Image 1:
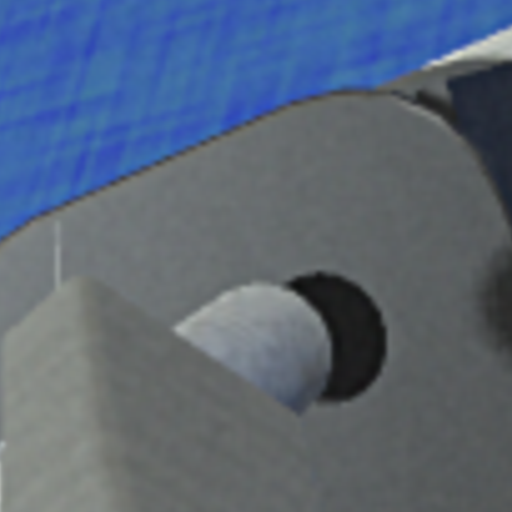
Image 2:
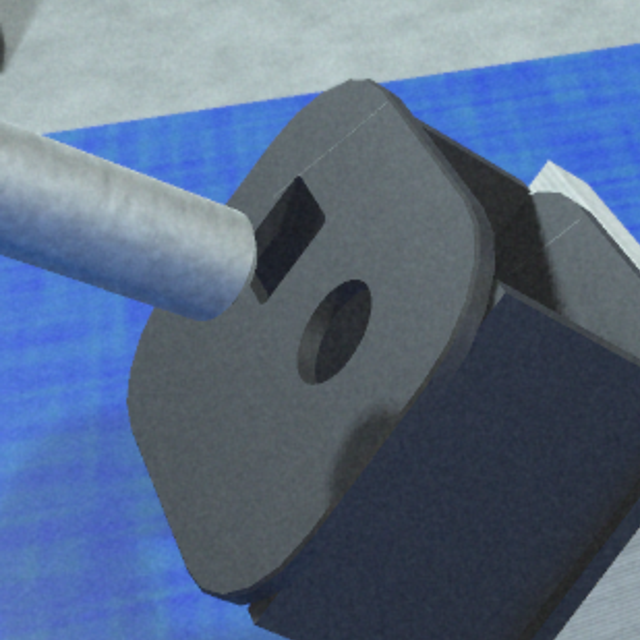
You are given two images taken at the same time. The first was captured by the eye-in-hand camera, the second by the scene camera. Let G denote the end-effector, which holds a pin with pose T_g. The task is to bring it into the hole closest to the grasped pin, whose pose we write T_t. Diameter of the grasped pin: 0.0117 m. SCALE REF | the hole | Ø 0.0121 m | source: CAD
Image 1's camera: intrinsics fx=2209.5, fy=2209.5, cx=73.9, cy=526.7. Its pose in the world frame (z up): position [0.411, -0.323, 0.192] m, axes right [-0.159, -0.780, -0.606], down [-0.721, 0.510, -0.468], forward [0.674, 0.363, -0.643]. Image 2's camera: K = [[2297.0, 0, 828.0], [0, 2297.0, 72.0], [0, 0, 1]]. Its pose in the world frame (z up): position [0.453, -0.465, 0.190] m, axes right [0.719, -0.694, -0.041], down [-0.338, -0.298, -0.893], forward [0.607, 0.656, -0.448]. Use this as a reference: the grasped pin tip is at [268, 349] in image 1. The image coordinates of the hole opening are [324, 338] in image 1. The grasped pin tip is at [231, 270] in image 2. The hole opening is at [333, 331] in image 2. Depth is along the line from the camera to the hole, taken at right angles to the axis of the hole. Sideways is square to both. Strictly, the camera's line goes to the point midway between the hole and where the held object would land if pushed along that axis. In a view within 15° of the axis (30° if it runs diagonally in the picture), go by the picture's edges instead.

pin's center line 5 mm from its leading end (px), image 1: [253, 361]
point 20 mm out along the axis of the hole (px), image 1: [229, 384]
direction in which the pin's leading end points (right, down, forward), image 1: [0.33, -0.27, 0.90]
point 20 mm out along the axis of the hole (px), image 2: [177, 252]
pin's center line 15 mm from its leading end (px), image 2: [107, 226]
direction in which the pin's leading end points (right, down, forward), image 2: [0.62, 0.35, 0.71]
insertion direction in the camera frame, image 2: [0.66, 0.47, 0.59]
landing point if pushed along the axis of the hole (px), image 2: [347, 330]
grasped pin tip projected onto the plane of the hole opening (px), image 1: [337, 316]
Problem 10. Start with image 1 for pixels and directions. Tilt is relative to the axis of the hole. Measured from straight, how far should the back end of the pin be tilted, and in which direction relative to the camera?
9°, away from the camera
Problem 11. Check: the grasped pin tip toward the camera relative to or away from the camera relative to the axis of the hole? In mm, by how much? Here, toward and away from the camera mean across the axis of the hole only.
2.1 mm toward
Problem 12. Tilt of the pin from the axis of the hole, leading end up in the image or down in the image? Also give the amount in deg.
4° up
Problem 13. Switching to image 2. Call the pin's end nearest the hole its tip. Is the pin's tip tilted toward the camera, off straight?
No.
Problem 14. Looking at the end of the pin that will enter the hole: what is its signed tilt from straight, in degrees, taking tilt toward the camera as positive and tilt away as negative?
-8°
